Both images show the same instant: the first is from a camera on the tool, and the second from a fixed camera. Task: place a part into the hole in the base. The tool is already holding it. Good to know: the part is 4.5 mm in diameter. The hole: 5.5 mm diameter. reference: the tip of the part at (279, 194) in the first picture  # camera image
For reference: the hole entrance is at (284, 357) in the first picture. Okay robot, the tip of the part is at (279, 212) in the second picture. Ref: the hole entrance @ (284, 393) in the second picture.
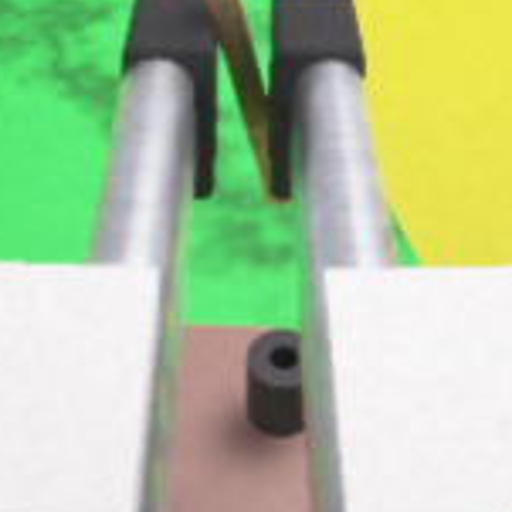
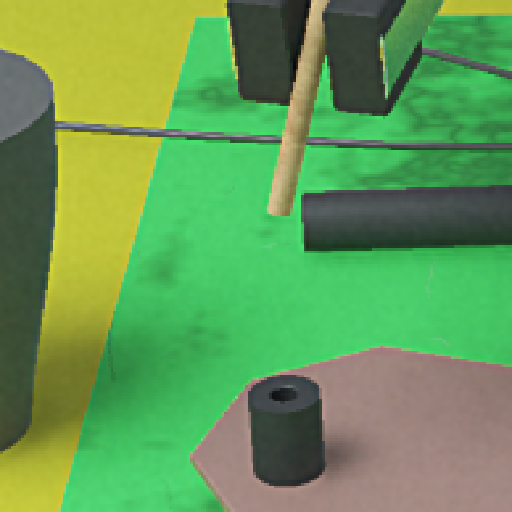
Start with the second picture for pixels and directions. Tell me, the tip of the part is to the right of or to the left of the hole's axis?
Right

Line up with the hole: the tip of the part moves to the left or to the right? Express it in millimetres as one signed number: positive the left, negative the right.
1.4

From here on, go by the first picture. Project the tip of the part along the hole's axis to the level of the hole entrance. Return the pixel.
(272, 350)

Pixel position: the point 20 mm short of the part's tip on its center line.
(258, 120)

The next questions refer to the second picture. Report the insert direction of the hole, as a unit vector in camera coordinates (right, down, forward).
[0.01, 0.88, 0.48]

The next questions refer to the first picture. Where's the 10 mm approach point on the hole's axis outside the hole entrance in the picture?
(286, 323)

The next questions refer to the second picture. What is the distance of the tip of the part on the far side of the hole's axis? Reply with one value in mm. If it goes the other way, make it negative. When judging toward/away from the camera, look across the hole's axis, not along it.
-2.3

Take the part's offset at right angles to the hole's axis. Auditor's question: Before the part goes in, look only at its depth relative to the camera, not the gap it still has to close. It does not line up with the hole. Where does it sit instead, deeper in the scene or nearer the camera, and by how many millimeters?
Nearer the camera, 2.3 mm

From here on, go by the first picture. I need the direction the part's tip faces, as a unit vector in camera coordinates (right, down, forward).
[0.18, 0.64, 0.75]

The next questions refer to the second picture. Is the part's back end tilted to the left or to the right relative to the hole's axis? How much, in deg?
Right, 15°

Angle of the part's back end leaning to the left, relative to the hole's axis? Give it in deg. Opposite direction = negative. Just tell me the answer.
-15

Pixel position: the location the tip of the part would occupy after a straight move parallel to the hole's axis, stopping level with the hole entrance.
(291, 399)

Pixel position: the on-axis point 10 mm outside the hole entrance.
(281, 348)

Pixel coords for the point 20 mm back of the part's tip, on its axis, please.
(301, 111)

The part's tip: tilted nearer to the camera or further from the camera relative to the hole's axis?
Nearer

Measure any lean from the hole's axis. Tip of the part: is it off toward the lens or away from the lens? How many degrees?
Toward the lens, 9°

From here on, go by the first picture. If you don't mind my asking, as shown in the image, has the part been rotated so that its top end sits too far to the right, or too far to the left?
Its top end sits 10° too far to the left.
